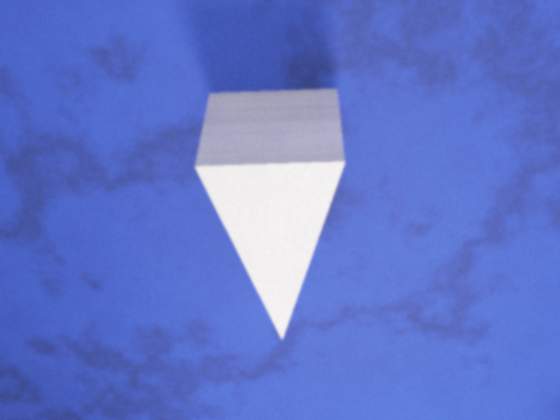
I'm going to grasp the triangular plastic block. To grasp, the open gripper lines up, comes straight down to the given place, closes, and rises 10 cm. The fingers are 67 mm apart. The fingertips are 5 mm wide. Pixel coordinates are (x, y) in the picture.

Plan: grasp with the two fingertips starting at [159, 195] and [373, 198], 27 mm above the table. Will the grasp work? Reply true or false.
true
